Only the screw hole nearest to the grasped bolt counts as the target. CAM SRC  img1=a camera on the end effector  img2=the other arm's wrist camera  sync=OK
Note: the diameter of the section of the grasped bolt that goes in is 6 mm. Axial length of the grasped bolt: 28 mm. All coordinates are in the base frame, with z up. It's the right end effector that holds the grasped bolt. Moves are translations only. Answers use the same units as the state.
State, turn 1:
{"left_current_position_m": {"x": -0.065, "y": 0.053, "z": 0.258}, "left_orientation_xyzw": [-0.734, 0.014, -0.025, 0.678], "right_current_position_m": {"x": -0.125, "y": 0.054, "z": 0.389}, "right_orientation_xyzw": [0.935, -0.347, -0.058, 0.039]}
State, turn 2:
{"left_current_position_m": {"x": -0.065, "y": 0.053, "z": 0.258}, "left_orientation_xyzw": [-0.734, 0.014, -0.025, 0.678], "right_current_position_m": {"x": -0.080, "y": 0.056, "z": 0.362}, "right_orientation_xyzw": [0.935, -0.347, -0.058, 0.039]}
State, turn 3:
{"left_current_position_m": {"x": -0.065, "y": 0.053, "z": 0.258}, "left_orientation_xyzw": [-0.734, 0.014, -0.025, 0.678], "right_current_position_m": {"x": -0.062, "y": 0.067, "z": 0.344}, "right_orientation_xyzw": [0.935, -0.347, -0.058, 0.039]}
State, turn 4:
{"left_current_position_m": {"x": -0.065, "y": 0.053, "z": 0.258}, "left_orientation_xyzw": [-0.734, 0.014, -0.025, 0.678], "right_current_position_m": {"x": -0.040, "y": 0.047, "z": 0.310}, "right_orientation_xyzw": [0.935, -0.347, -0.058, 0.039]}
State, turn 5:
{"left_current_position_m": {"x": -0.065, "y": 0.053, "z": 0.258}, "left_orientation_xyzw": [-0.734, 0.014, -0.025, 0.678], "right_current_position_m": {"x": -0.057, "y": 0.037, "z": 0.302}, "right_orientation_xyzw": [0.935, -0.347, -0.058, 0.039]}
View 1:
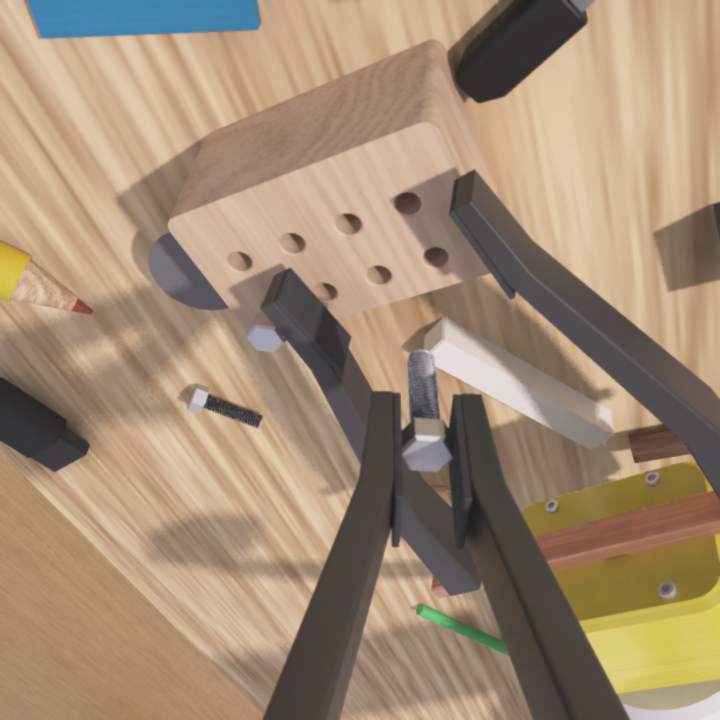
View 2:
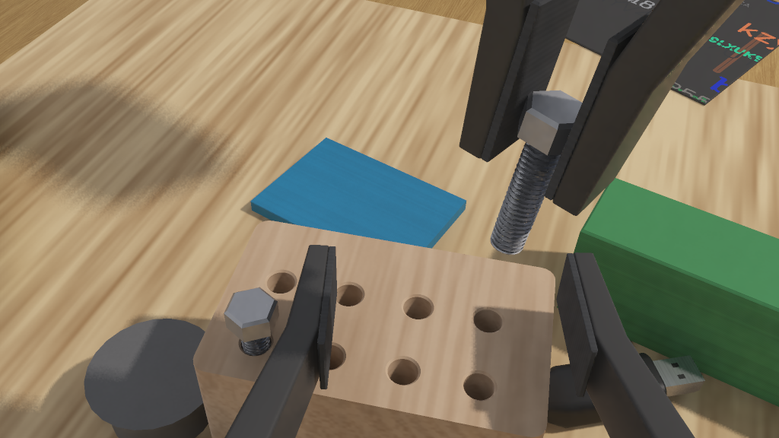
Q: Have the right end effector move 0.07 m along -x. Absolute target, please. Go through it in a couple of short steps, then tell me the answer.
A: Now at {"x": -0.057, "y": 0.037, "z": 0.302}
Move by {"x": -0.070, "y": 0.000, "z": 0.000}
x: -0.057 - 0.070 = -0.127
y: 0.037 + 0.000 = 0.037
z: 0.302 + 0.000 = 0.302
So: {"x": -0.127, "y": 0.037, "z": 0.302}
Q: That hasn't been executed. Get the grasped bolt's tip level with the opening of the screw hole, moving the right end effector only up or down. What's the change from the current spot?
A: {"x": 0.000, "y": 0.000, "z": -0.038}
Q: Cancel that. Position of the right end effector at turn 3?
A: {"x": -0.062, "y": 0.067, "z": 0.344}
